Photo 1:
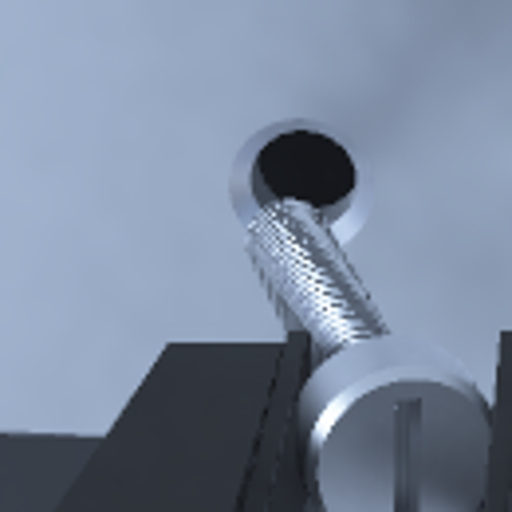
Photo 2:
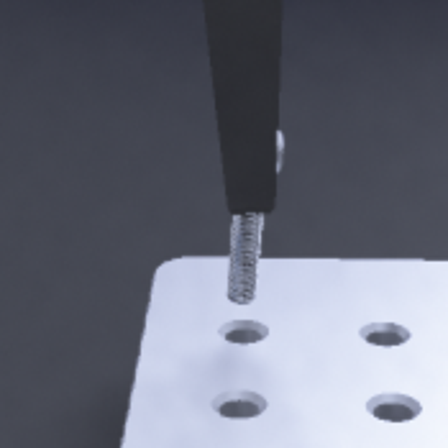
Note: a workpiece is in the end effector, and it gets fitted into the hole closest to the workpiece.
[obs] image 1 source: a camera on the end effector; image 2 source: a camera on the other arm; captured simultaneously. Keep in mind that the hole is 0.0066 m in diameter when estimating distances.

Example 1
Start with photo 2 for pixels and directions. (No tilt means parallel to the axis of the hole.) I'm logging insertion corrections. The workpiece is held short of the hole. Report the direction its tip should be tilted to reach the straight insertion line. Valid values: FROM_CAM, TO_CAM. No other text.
TO_CAM
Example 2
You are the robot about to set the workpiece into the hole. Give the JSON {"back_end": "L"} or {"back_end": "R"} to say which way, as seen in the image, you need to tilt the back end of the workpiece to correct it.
{"back_end": "L"}
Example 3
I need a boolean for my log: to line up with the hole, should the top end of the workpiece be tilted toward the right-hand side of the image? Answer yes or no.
no
